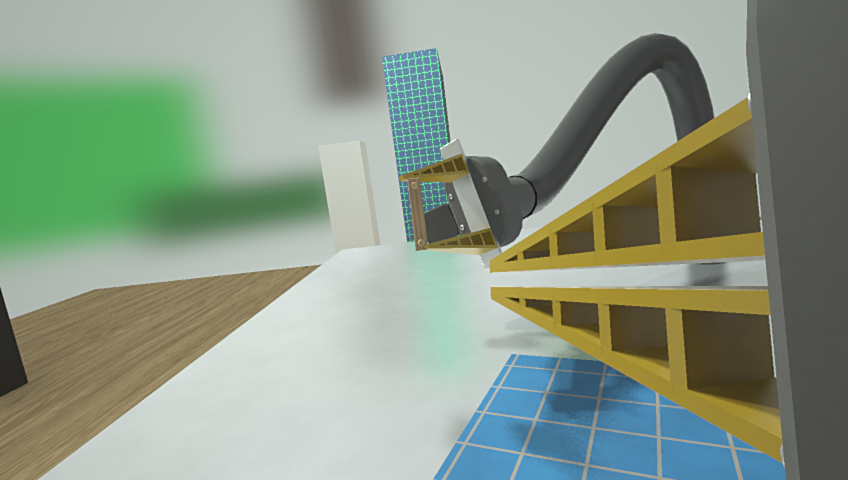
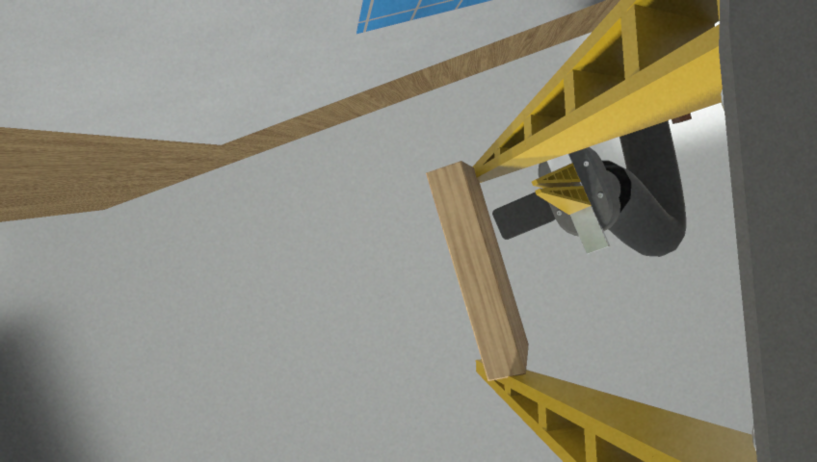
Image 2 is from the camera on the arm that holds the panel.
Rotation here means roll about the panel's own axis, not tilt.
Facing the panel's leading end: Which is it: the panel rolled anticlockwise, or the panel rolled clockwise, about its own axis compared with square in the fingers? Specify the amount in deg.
clockwise, 13.4 deg
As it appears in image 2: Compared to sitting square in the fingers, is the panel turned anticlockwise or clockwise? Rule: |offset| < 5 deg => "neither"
anticlockwise
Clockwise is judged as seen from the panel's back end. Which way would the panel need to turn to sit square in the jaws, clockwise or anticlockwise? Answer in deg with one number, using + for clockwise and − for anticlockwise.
13.4
